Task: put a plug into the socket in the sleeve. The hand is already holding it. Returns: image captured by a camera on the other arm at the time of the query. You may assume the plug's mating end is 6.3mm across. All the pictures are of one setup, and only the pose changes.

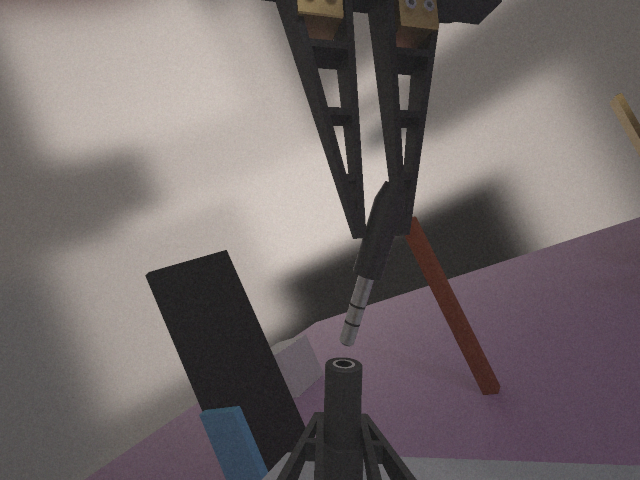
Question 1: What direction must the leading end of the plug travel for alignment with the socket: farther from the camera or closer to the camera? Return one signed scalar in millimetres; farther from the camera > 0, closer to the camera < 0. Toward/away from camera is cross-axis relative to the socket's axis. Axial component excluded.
+1.2
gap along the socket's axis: 8.9 mm

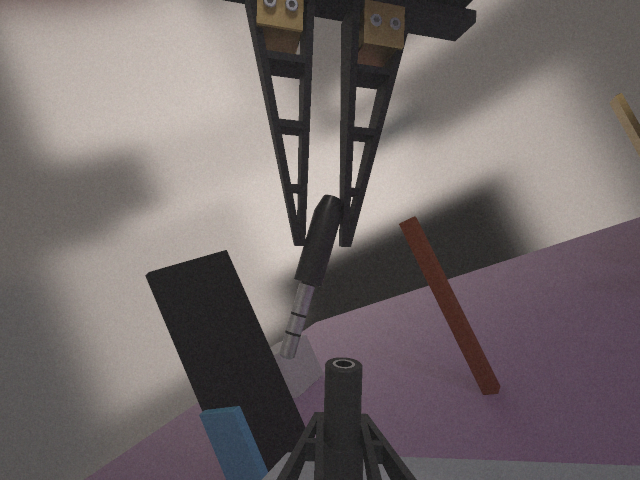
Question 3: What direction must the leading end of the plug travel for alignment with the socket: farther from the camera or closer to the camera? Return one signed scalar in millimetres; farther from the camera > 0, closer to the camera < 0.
+7.8
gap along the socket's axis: 4.9 mm

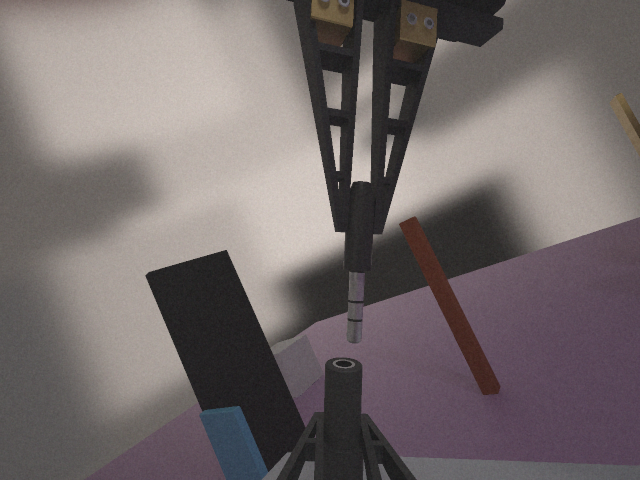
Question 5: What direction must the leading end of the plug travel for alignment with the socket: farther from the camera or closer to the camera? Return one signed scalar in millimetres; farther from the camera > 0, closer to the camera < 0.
-1.8
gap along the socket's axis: 8.7 mm

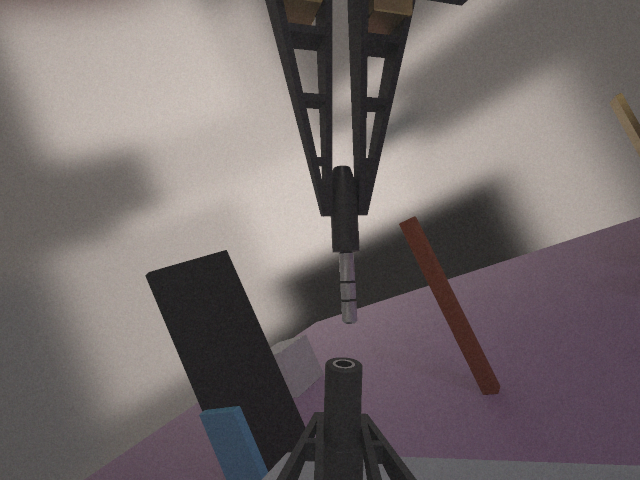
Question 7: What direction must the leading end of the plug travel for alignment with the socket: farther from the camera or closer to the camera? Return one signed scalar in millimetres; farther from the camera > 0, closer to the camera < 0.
-1.7
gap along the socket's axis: 16.5 mm

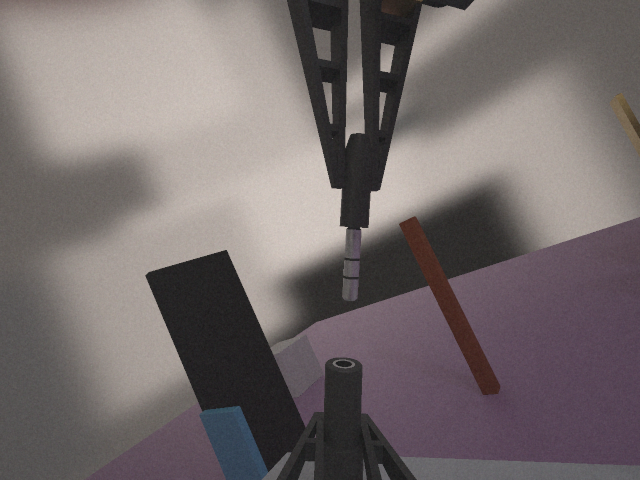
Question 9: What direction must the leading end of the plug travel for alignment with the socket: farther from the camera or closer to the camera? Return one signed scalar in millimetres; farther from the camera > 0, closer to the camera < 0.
-0.5
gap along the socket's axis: 26.5 mm

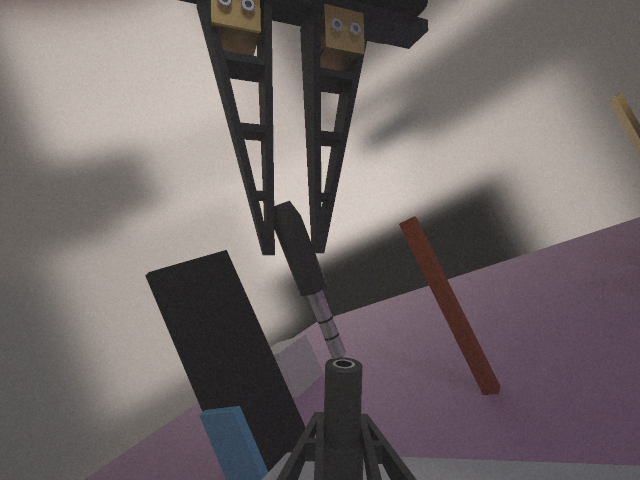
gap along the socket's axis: 3.1 mm

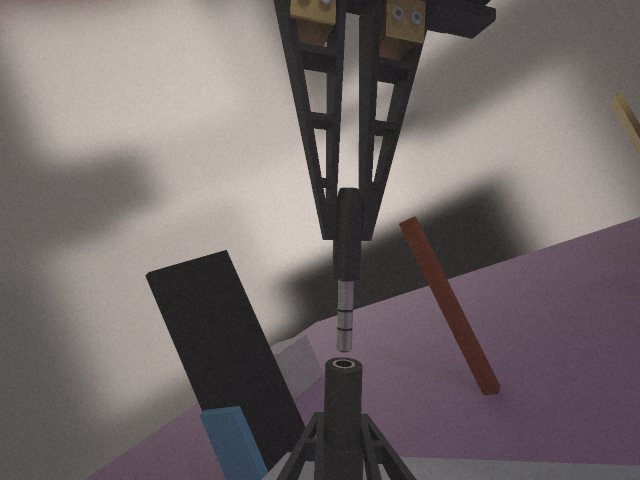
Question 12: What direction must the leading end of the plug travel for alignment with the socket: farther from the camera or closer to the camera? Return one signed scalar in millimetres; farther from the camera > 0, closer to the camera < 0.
0.0
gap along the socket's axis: 5.4 mm

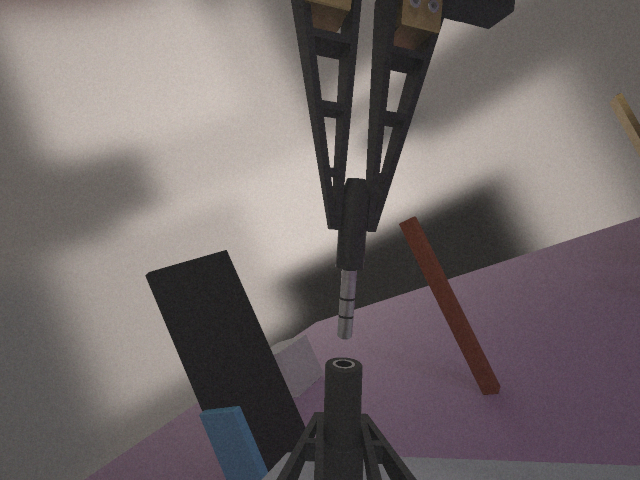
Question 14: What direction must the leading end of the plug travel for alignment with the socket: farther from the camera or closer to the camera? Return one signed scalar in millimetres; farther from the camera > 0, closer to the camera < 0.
-3.9
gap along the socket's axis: 9.7 mm
